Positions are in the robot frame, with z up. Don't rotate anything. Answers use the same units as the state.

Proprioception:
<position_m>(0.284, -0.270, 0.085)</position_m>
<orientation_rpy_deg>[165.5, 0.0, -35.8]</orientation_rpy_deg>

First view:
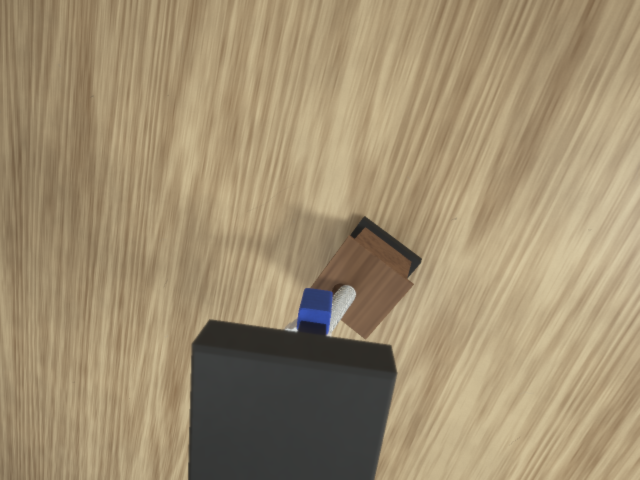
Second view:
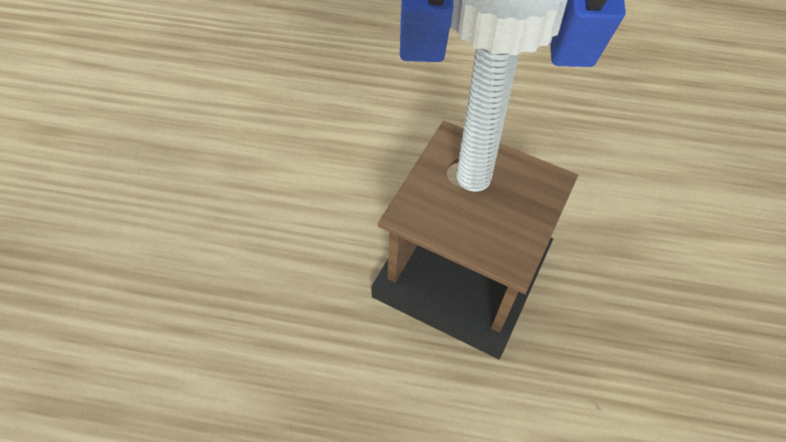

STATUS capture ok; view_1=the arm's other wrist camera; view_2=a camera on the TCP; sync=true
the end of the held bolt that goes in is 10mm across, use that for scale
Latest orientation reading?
[165.5, 0.0, -35.8]
